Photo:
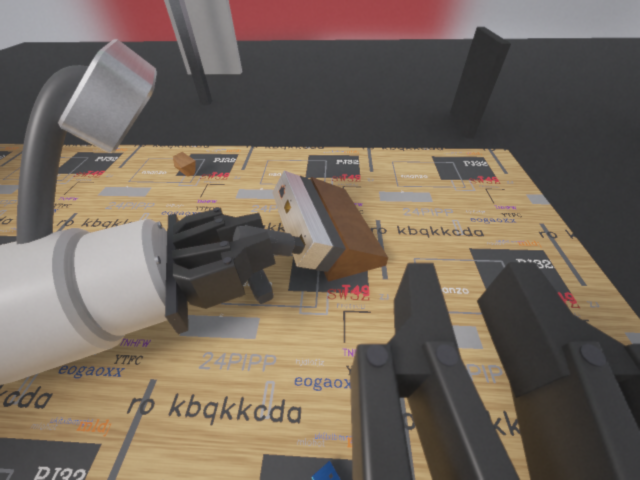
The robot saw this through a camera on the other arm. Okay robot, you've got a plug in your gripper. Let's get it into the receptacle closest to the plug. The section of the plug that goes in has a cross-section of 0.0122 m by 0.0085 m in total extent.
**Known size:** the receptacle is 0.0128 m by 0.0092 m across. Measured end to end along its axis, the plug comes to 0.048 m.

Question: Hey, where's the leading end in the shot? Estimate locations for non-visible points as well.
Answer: (300, 246)

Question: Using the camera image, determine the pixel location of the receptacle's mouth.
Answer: (300, 243)

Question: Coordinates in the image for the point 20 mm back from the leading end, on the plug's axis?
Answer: (275, 242)

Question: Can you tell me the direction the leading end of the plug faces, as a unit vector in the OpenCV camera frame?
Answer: [0.83, 0.14, 0.54]

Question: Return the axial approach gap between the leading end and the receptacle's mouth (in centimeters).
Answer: 0.5

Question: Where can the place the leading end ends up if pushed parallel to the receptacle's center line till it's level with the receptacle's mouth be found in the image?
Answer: (305, 247)

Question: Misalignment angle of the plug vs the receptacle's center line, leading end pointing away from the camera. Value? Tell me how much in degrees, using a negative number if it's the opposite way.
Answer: -2

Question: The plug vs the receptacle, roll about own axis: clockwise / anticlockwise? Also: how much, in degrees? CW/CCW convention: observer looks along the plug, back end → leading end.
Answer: Can't tell exactly from this view: probably between 3° anticlockwise and 31° anticlockwise. I'd look again from closer, or from another side.

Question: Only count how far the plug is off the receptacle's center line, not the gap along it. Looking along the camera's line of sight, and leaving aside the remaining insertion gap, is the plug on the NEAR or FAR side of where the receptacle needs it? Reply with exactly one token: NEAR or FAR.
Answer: NEAR

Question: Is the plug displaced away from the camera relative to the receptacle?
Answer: No
